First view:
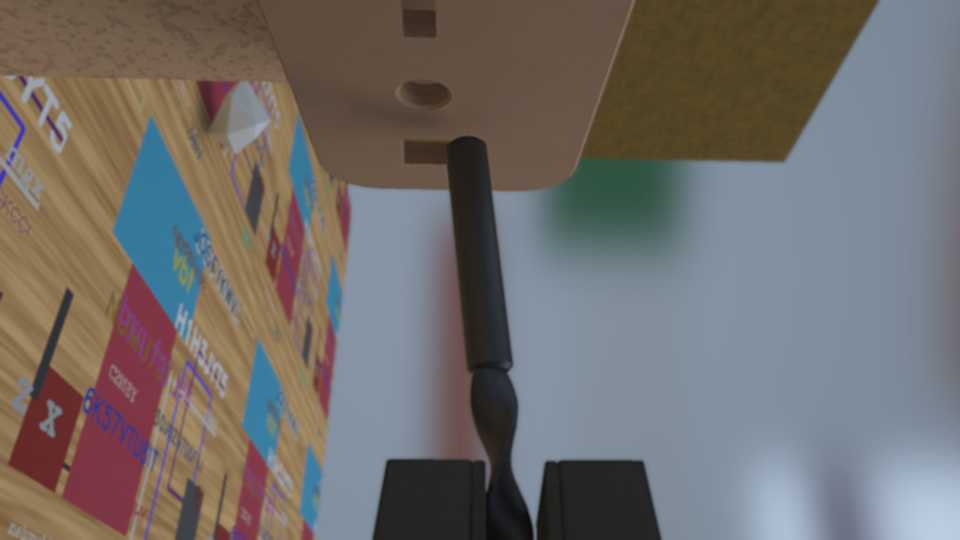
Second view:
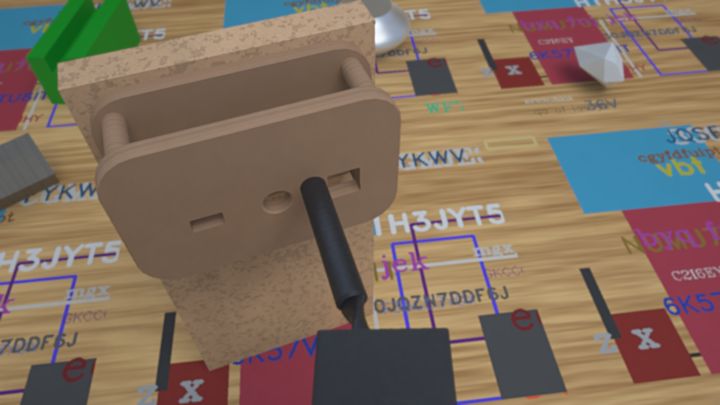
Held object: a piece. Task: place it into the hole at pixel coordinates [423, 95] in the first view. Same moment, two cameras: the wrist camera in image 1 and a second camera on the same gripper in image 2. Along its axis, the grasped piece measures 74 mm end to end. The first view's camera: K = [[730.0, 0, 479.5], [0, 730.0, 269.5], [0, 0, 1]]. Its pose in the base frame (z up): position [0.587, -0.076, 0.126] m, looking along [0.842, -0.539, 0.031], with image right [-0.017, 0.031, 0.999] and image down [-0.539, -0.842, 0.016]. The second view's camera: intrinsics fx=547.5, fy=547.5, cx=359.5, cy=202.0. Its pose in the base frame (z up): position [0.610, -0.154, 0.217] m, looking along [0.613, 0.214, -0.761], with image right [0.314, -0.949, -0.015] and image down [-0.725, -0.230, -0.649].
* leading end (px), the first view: (465,144)
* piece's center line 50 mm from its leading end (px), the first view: (505,510)
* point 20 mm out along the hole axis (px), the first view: (418,235)
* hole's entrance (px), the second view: (277,202)
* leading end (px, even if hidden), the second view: (312,185)
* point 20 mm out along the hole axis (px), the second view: (302,270)
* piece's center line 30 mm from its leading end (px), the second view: (347,289)
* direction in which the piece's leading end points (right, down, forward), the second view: [-0.28, -0.66, 0.70]
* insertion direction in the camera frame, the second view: [-0.35, -0.71, 0.61]
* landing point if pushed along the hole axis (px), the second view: (308,176)
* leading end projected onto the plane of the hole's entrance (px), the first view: (465,126)
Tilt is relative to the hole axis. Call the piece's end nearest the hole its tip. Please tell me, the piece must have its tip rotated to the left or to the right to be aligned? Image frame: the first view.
To the right.
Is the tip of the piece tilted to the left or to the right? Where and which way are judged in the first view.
The tip is tilted to the left.
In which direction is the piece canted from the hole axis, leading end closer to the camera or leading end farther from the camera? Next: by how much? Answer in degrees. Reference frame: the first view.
farther, 5°
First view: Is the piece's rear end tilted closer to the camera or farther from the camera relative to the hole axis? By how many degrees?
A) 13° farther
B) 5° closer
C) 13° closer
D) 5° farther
B
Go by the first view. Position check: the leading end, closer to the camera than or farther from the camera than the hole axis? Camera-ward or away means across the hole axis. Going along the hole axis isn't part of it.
farther
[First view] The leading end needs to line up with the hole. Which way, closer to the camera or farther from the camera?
closer
